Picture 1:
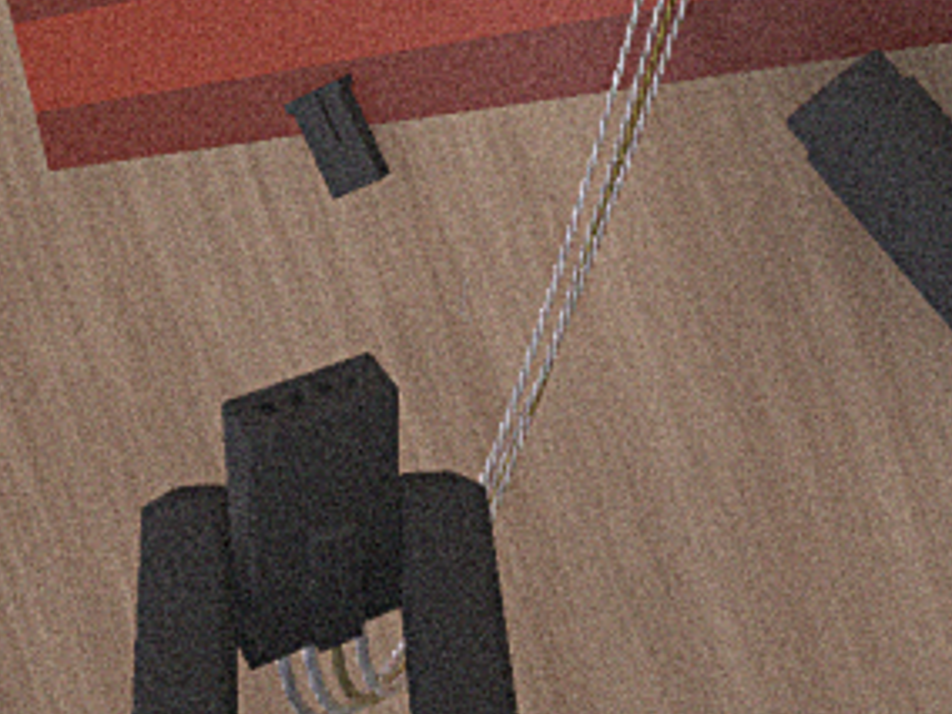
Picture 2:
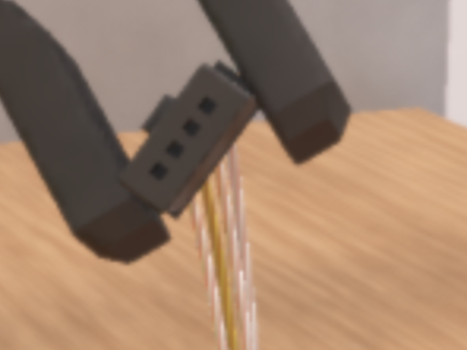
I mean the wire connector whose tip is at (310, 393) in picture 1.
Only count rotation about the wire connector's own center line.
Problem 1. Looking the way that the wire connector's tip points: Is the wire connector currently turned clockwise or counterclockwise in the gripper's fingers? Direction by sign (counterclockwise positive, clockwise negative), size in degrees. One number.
-23.1

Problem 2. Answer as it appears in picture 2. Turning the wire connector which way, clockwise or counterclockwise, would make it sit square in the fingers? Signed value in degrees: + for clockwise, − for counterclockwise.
23.1

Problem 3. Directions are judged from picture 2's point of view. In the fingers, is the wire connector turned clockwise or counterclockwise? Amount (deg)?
Counterclockwise, 23.1 degrees

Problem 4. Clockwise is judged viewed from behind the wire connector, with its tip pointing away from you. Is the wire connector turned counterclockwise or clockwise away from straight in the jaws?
Clockwise
